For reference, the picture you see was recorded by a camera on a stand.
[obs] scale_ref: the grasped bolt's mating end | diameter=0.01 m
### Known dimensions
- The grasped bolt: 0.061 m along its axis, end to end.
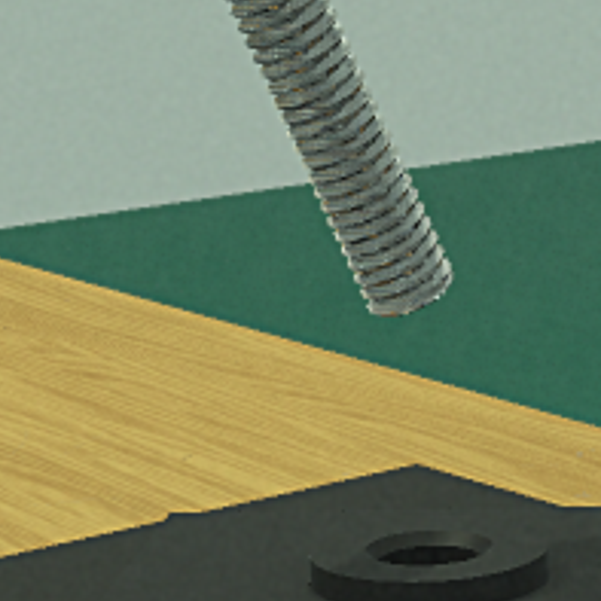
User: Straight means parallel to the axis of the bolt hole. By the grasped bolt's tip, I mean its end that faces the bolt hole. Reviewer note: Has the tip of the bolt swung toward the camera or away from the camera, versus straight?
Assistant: The tip has swung 14.7° away from the camera.
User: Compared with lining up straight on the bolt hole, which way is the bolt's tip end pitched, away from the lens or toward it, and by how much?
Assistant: Away from the lens, 14.7°
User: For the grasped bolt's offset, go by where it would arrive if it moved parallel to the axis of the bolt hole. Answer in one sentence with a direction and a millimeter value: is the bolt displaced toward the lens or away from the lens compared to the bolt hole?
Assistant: It is displaced 9.2 mm away from the lens.
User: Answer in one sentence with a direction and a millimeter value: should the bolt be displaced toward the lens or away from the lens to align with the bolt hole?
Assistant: It should be displaced 9.2 mm toward the lens.
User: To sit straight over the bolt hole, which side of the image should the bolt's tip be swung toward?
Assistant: Left
